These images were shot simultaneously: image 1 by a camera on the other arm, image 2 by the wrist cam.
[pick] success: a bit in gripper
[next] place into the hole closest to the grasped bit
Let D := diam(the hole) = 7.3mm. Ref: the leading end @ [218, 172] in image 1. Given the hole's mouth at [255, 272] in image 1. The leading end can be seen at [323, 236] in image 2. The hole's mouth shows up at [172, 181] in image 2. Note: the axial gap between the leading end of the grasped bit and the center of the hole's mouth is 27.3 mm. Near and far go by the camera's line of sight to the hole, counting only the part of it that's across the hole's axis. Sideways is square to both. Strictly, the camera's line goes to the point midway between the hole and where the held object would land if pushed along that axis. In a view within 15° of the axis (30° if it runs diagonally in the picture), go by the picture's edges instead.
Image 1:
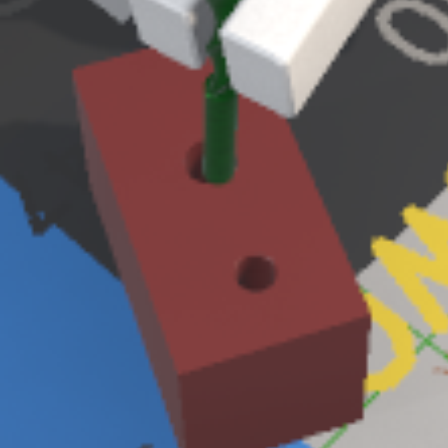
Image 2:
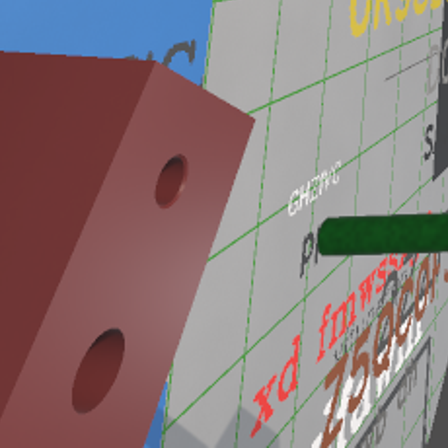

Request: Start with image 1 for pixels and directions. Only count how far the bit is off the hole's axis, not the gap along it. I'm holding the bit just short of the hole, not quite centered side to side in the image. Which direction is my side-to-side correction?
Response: Rightward.
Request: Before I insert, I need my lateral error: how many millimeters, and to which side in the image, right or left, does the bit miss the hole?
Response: 6 mm, left
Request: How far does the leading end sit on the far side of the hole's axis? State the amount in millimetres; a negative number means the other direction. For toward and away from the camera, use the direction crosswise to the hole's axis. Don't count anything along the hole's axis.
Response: +4
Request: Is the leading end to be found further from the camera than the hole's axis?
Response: Yes
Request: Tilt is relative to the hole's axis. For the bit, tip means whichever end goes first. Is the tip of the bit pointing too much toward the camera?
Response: No
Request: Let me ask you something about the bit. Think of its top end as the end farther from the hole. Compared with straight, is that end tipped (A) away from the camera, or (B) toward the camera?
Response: B
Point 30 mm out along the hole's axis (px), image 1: [253, 182]
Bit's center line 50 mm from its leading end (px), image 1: [223, 12]
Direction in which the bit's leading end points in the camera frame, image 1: [0.03, 0.54, 0.84]
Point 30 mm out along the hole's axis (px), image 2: [338, 195]
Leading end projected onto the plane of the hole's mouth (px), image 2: [171, 222]
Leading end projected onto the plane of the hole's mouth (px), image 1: [223, 254]
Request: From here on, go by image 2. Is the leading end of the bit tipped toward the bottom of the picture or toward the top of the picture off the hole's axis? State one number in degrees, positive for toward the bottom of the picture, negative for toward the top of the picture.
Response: +6
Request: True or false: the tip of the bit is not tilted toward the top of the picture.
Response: True
